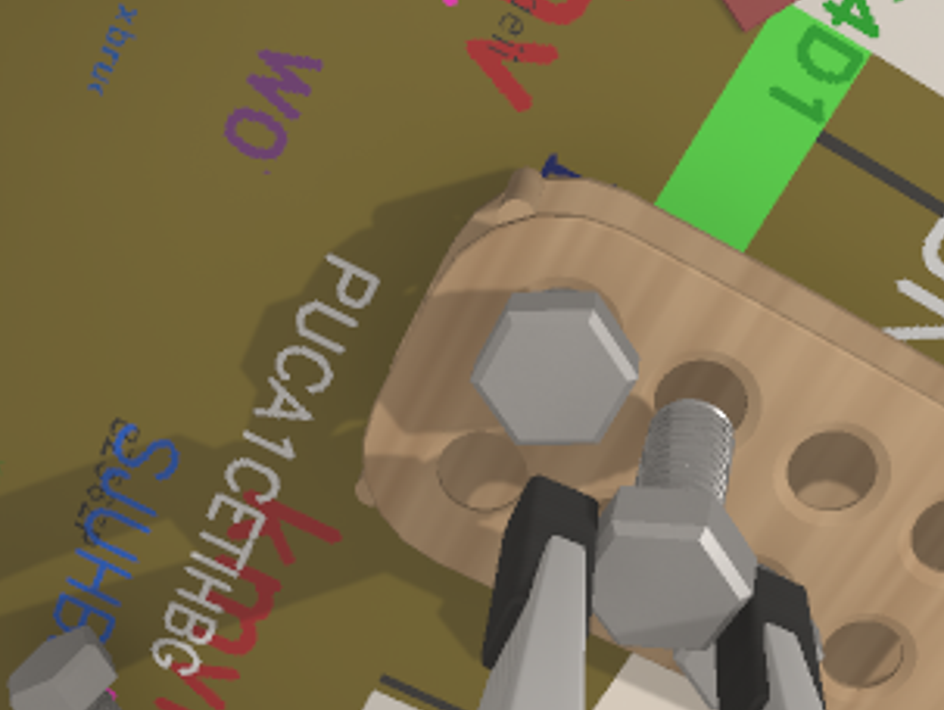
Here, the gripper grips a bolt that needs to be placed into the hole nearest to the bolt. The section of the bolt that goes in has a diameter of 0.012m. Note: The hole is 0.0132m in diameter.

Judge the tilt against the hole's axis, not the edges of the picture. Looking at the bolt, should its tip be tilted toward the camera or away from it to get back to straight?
away
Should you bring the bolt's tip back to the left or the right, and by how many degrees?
The left, 8°
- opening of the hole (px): [700, 406]
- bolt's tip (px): [692, 434]
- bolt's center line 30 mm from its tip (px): [664, 569]
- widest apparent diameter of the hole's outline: 94 px
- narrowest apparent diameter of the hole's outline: 84 px
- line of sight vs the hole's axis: 25°
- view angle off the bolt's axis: 33°
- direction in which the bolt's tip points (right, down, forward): [0.13, -0.63, 0.77]
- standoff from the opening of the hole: 7.1 mm
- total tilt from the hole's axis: 10°
